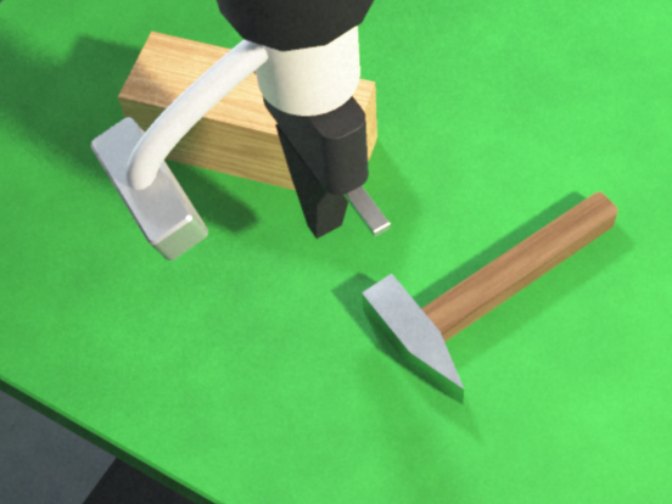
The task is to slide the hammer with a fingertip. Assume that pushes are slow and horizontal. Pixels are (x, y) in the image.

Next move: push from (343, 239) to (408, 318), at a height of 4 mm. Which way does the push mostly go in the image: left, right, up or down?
down

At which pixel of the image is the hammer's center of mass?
(422, 325)

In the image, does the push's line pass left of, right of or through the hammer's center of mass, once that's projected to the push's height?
Through it

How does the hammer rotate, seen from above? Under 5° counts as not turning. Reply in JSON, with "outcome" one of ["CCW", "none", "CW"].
{"outcome": "none"}
